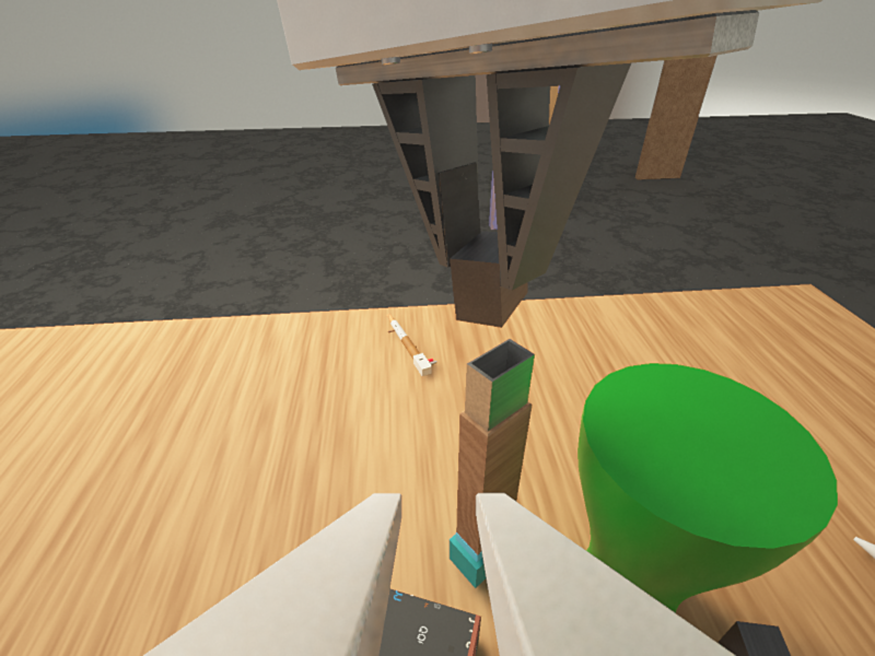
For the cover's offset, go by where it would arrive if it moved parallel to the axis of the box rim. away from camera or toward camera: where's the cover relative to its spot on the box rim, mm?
away from camera, 11 mm

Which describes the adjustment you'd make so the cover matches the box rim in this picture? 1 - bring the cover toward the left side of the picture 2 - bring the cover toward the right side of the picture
2

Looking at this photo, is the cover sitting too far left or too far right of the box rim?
It's sitting too far left.

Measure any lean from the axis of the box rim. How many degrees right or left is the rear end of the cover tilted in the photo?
6.4° left.

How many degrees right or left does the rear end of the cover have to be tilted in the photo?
6.4° right.

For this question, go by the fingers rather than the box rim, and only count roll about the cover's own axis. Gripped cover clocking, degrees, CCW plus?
+22.6°

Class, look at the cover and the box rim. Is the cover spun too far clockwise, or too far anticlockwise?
anticlockwise

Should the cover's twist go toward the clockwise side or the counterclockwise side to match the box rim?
clockwise

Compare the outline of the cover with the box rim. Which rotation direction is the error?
Counterclockwise

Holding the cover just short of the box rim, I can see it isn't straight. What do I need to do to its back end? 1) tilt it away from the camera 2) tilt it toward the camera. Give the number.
2
